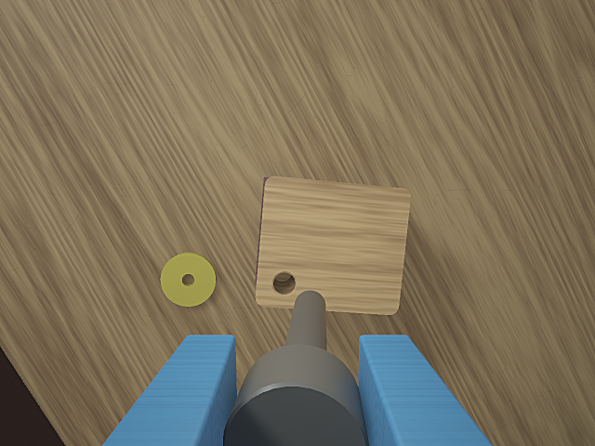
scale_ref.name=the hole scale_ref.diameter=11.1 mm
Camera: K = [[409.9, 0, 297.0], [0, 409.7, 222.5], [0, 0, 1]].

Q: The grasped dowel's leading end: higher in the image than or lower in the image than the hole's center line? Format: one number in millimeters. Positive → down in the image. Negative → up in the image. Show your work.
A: Tip at (310, 305), hole at (284, 284)
Gap along the axis ≈ 66.8 mm
Pushed straight in, it lands at (295, 268)
Its miss has a component of 15.7 px up in the image
Scale that way ≈ 1.99 px/mm
Offset = 15.7 / 1.99 = 7.9 mm
Final answer: -7.9
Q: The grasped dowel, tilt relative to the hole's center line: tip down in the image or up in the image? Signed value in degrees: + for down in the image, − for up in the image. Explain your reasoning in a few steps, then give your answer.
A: Tip at (310, 305)
50 mm back along its center line: (302, 374)
If it were straight, that would be at (336, 371)
The difference has a component of 3.1 px down in the image
At about 4.57 px/mm, that's 3.1 / 4.57 = 0.7 mm
Its rear end leans asin(0.7 / 50) = 1° that way, so its tip points up in the image
Final answer: -1
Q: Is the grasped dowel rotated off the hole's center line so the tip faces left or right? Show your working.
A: Tip at (310, 305)
50 mm back along its center line: (302, 374)
If it were straight, that would be at (336, 371)
The difference has a component of 32.9 px left
At about 4.69 px/mm, that's 32.9 / 4.69 = 7.0 mm
Its rear end leans asin(7.0 / 50) = 8° that way, so its tip points right
Final answer: Right
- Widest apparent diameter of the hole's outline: 22 px
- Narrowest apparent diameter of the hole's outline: 22 px
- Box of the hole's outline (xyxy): [273, 273, 295, 294]
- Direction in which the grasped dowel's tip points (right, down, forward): [0.06, -0.09, 0.99]
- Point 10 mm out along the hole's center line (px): (285, 288)
